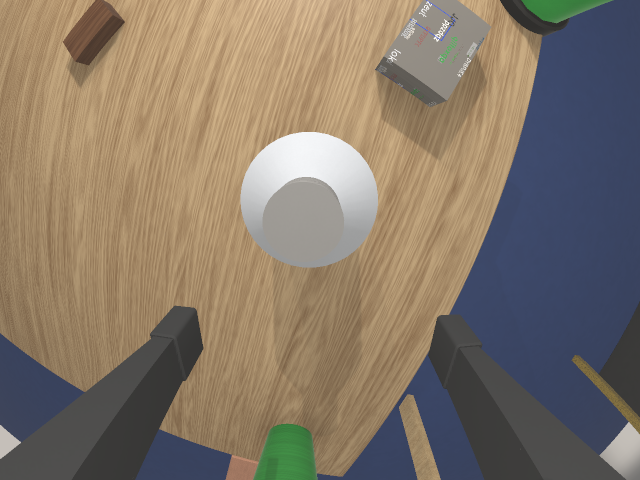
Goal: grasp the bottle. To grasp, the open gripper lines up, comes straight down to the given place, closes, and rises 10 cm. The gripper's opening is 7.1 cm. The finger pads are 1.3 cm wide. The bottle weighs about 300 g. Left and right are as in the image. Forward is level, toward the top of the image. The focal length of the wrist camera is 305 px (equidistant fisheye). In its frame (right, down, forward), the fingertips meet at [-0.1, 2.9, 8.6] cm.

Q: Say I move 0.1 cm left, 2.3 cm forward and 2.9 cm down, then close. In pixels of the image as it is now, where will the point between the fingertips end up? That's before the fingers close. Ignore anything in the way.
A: [315, 235]

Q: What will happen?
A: It's held firmly, and lifts cleanly.

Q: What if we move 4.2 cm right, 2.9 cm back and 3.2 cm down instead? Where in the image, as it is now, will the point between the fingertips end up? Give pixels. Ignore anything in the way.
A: [414, 346]

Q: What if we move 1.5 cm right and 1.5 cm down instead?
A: [360, 313]

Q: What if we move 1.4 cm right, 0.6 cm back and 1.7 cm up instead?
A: [368, 391]

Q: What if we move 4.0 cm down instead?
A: [317, 282]

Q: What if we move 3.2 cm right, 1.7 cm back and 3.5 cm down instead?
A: [393, 322]

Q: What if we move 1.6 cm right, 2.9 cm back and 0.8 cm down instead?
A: [362, 387]

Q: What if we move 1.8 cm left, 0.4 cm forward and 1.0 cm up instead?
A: [247, 344]

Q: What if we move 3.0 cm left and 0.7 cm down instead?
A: [223, 322]
